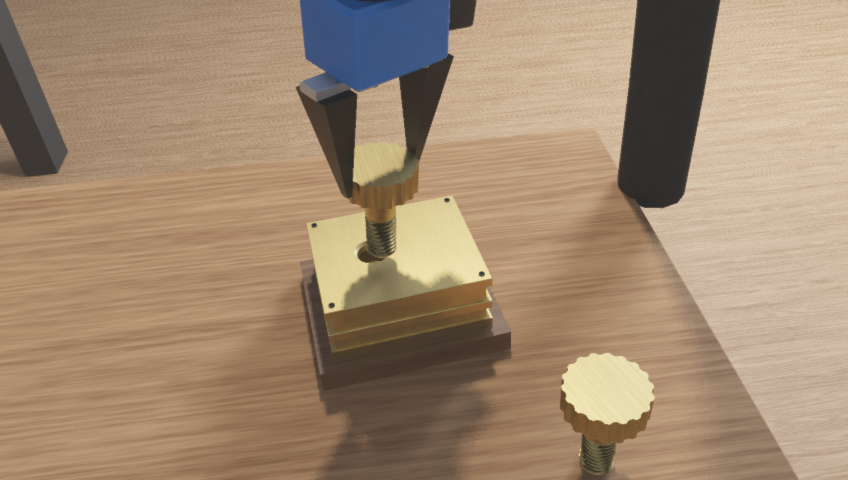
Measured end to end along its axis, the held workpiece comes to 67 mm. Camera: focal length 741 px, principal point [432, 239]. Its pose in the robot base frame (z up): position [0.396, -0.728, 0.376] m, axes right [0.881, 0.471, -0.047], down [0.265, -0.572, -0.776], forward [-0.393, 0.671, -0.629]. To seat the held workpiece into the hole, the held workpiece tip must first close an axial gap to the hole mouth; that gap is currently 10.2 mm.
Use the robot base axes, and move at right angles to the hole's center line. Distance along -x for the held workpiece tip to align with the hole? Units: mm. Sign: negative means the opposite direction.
+12
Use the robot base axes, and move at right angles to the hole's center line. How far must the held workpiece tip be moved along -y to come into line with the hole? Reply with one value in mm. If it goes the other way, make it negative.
-5
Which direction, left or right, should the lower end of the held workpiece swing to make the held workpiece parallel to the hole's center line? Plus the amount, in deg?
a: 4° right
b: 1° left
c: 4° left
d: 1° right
a
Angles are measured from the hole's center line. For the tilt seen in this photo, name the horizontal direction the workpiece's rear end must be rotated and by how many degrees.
Left, 4°
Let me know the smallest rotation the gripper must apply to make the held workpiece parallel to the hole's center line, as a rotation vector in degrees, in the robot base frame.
[1, -4, 0]
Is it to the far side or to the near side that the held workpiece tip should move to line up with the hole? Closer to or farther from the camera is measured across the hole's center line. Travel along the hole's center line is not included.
Far side
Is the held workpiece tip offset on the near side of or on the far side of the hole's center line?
Near side
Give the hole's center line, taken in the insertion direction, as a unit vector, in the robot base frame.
[0.00, 0.00, -1.00]
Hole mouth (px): [372, 251]
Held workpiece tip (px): [381, 248]
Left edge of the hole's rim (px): [356, 253]
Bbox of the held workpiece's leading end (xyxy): [367, 239, 395, 257]
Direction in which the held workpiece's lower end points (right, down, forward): [-0.02, 0.76, 0.64]
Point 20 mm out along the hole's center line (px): [369, 227]
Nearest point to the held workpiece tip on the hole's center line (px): [370, 239]
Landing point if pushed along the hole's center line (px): [383, 260]
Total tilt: 4°
